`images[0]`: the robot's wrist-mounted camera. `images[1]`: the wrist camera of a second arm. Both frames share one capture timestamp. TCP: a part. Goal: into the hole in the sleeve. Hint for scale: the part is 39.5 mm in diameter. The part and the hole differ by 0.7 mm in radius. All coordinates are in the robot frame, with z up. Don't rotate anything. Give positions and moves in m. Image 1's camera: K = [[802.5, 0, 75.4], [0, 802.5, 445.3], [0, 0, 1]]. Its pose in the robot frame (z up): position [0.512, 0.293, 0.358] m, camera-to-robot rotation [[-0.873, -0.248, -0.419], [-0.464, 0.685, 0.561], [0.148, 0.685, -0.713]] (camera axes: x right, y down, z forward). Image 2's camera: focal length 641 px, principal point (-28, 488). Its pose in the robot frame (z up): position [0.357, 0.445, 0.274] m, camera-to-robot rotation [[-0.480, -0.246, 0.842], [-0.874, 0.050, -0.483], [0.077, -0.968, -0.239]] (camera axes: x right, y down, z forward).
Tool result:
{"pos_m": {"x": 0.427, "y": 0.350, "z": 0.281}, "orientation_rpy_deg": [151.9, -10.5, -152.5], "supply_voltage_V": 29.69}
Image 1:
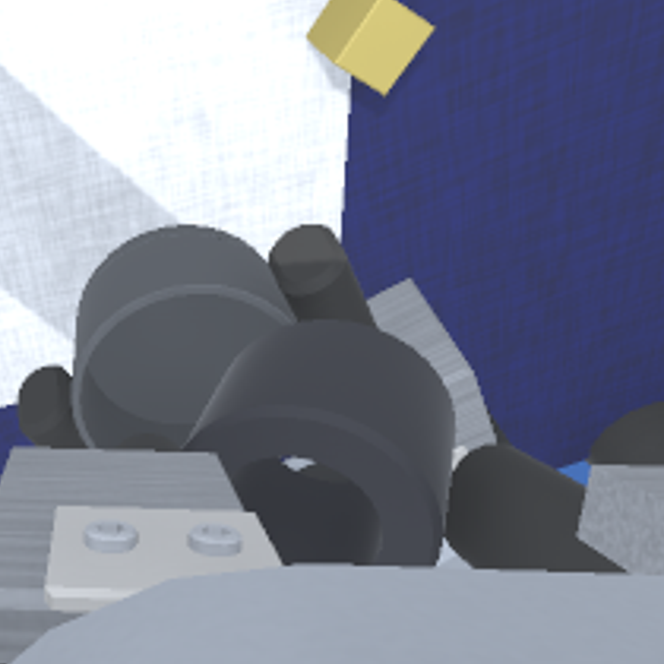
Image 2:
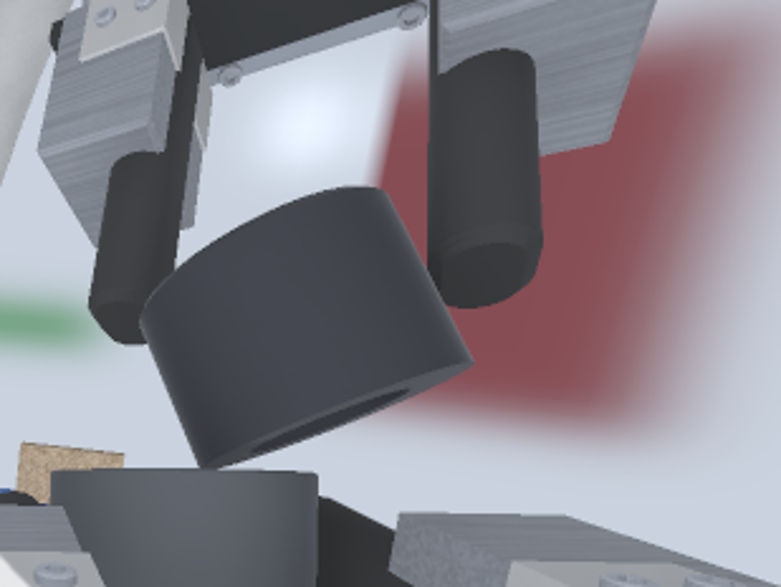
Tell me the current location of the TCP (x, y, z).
{"x": 0.427, "y": 0.350, "z": 0.281}
